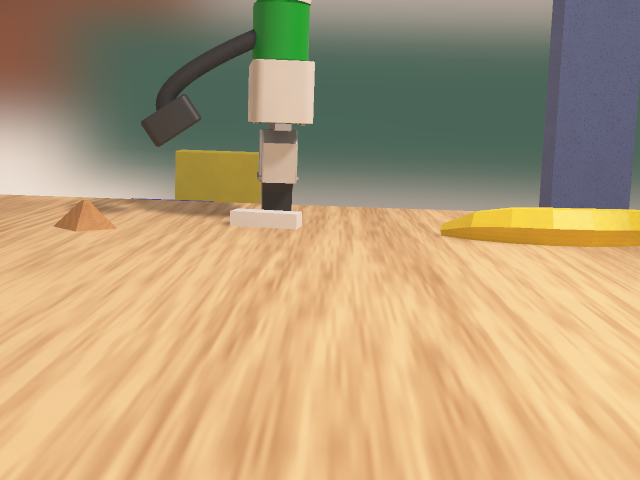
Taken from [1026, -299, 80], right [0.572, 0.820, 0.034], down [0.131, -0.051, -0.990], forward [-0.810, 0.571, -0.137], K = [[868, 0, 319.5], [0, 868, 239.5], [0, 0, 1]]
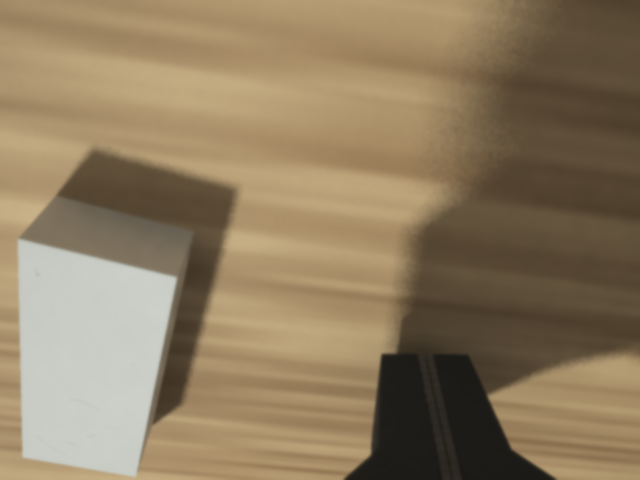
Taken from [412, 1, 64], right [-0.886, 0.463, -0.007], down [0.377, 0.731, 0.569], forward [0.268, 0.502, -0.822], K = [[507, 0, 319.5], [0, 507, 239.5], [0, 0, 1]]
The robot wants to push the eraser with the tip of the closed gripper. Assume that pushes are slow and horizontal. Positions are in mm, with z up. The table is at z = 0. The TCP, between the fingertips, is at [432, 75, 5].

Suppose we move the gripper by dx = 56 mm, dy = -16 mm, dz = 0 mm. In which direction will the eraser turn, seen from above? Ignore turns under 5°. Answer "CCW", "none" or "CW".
CW

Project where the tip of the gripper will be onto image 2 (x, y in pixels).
[115, 436]

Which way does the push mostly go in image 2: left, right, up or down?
left

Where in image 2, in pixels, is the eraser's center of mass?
[100, 354]

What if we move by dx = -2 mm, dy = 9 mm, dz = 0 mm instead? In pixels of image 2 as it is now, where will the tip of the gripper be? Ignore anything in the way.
[445, 423]
